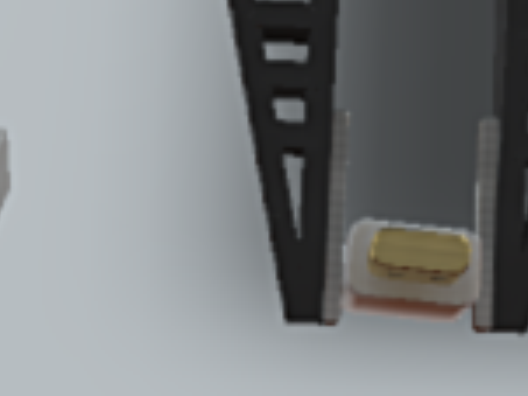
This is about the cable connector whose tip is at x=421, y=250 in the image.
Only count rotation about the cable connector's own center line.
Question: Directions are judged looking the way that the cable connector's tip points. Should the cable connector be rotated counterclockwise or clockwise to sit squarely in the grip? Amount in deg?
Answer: 3.7 degrees clockwise
